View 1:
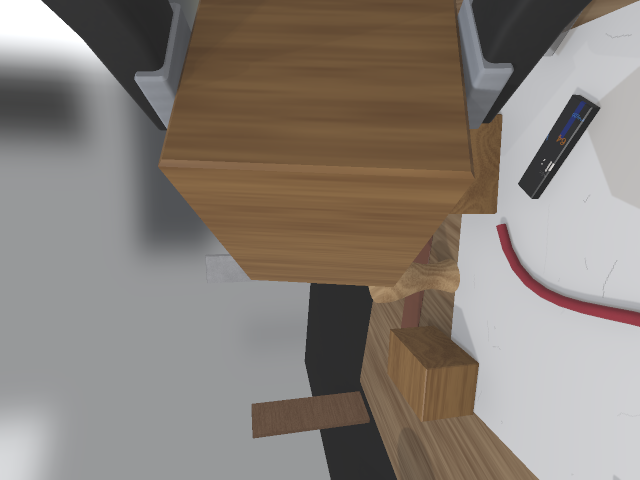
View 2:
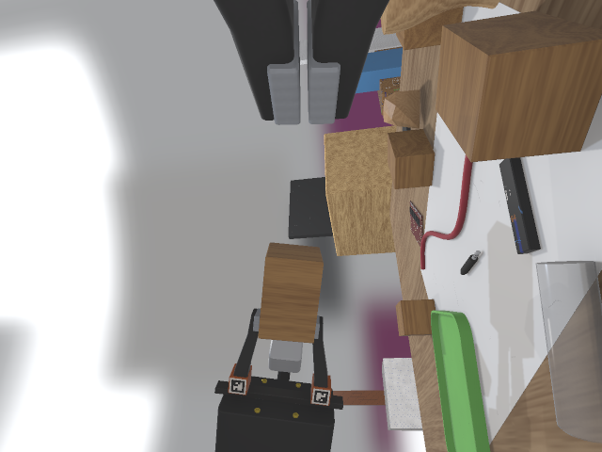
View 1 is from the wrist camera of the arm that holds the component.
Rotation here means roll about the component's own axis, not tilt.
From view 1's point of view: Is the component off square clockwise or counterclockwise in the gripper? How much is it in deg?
3.9° clockwise

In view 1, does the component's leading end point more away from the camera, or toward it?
Away

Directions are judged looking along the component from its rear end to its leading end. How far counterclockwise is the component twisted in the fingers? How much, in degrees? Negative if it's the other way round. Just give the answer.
-3.9

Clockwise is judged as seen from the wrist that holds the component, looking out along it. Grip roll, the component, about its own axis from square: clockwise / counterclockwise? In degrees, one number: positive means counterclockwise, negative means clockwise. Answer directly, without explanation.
-3.9
